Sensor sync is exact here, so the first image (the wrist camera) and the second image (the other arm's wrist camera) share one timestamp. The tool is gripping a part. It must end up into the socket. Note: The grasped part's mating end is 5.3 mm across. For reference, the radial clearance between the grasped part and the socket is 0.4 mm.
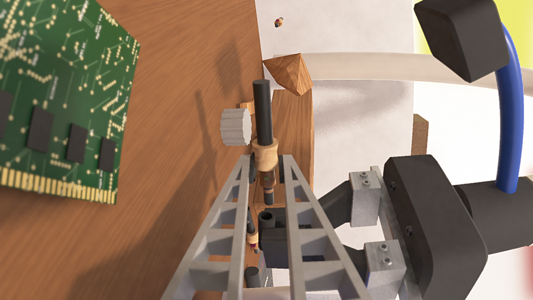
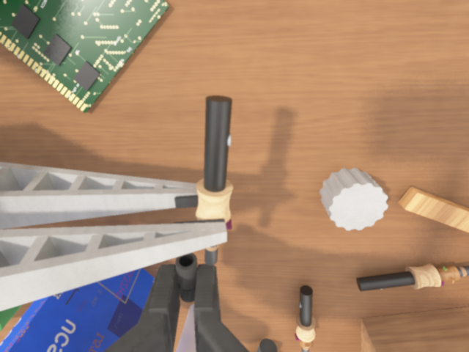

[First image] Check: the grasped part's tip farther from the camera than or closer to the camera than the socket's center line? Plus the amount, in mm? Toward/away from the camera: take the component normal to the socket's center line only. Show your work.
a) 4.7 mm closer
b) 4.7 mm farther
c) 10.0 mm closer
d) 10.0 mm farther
The first image: tip at (269, 202), socket at (266, 216)
The second image: tip at (210, 260), socket at (186, 260)
Let g be the gap along the axis, d the offset away from the first image's camera, and s the offset to the right in the first image
s ≈ 1.1 mm
In the first image it looks 7.2 mm out along the axis: 0.72 g + 0.69 d = 7.2
In the second image it looks 9.8 mm across the axis (right is positive): 0.99 d - 0.12 s = 9.8
Solving: g = 0.4 mm, d = 10.0 mm
=> d

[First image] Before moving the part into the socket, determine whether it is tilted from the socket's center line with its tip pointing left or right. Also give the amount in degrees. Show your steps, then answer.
Tip at (269, 202)
50 mm back along its center line: (263, 114)
If it were straight, that would be at (271, 116)
The difference has a component of 8.2 px left
At about 2.24 px/mm, that's 8.2 / 2.24 = 3.7 mm
Its rear end leans asin(3.7 / 50) = 4° that way, so its tip points right
=> 4° right

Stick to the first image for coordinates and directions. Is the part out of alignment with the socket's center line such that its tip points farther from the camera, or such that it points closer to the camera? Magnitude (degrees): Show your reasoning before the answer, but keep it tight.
Tip at (269, 202)
50 mm back along its center line: (263, 114)
If it were straight, that would be at (271, 116)
The difference has a component of 2.5 px farther from the camera
At about 0.94 px/mm, that's 2.5 / 0.94 = 2.7 mm
Its rear end leans asin(2.7 / 50) = 3° that way, so its tip points closer to the camera
=> 3° closer
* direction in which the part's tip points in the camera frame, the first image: [0.06, 0.88, 0.47]
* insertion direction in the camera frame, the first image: [-0.02, 0.85, 0.52]
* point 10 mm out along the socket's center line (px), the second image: (184, 243)
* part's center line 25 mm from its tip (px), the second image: (213, 211)
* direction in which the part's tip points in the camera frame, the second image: [-0.07, 0.87, 0.48]
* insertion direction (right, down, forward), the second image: [-0.02, 0.83, 0.55]
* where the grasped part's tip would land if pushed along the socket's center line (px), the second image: (210, 261)
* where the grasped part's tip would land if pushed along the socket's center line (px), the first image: (269, 203)

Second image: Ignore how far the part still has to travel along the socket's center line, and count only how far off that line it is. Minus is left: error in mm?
9.9 mm

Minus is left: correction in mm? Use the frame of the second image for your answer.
-9.9 mm
